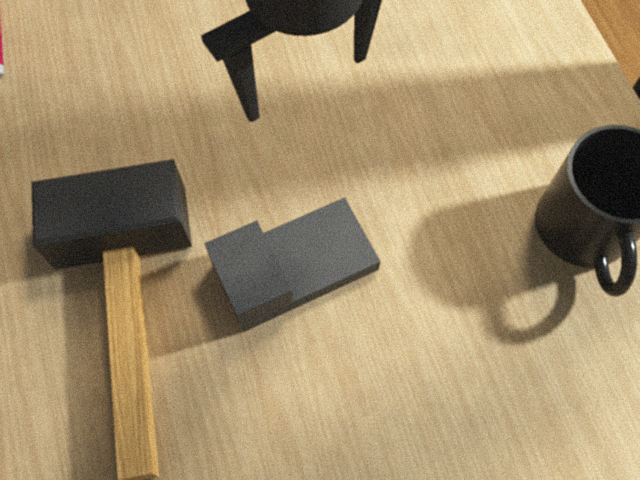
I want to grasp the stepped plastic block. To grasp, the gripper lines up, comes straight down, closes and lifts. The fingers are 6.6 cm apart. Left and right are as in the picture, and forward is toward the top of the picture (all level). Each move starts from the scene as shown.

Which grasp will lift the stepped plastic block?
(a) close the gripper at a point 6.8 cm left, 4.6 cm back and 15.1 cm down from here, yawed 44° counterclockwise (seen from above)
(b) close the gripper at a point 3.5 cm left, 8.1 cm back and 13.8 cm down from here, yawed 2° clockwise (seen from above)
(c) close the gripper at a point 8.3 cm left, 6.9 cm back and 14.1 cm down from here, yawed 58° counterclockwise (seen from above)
(b)

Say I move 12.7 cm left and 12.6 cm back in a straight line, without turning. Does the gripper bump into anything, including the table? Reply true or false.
false

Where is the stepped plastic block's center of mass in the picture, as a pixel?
(279, 266)

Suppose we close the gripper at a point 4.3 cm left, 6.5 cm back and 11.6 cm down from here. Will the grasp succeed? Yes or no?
No

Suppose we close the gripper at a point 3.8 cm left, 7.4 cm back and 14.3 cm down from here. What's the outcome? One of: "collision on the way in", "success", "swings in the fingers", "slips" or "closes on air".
success

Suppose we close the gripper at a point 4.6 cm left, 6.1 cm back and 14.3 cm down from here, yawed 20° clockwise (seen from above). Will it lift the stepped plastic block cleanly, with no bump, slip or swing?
Yes.

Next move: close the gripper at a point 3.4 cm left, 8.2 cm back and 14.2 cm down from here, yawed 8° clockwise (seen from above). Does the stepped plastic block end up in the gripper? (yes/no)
yes

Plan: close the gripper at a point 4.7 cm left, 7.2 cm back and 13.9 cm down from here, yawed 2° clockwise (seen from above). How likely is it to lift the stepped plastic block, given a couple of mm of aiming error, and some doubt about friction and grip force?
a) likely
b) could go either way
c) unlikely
a

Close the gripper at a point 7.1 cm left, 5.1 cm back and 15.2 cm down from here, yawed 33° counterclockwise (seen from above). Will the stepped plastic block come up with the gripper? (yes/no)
no

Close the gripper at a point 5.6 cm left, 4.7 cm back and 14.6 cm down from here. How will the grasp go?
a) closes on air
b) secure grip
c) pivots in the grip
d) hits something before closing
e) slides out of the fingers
b

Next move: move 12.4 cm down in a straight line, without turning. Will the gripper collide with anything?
No
